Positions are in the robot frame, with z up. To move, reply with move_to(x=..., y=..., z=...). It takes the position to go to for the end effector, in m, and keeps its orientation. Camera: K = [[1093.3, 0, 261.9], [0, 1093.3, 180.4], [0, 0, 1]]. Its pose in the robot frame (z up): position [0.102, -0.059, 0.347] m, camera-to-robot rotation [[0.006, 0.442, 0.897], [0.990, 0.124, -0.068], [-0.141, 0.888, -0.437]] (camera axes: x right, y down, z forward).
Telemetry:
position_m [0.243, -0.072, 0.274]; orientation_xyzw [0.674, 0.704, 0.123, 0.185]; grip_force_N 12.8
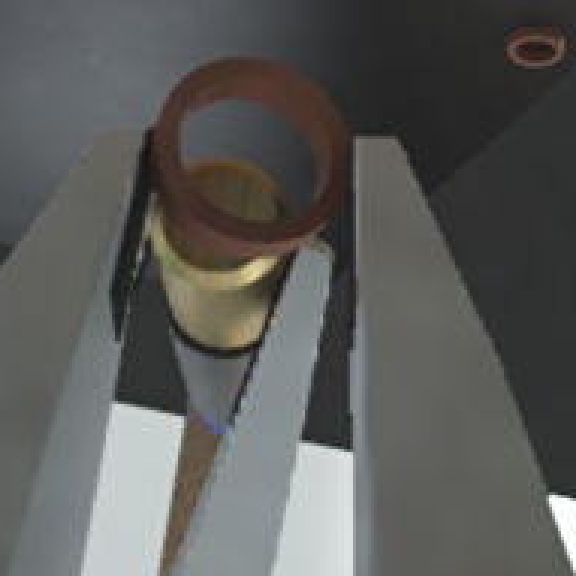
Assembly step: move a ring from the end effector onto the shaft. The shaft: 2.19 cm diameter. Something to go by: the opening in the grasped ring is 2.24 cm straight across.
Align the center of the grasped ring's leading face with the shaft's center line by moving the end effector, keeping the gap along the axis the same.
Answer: move_to(x=0.243, y=-0.075, z=0.279)
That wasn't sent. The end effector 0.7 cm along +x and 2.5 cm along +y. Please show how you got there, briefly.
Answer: Now at [0.243, -0.072, 0.274]
Move by [0.007, 0.025, 0.000]
x: 0.243 + 0.007 = 0.250
y: -0.072 + 0.025 = -0.047
z: 0.274 + 0.000 = 0.274
Answer: move_to(x=0.250, y=-0.047, z=0.274)
